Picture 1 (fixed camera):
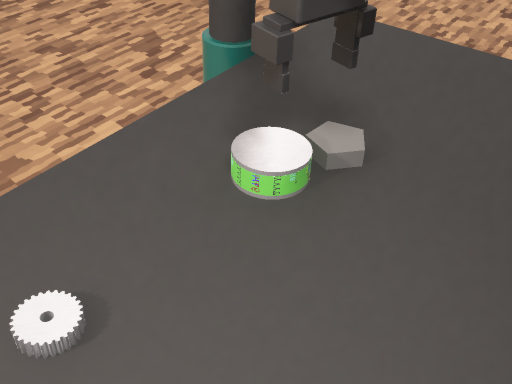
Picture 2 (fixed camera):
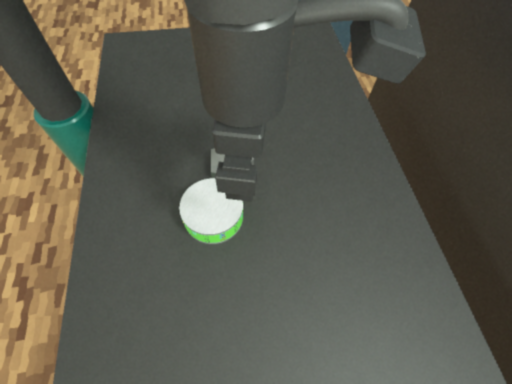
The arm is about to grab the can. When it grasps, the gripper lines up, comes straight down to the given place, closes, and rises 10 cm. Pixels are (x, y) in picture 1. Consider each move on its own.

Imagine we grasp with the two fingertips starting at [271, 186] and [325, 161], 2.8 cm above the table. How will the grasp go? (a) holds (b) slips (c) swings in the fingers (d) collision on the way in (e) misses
b

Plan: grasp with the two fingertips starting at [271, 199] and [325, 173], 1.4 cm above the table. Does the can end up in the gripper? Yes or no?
No

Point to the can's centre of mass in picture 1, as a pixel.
[271, 161]
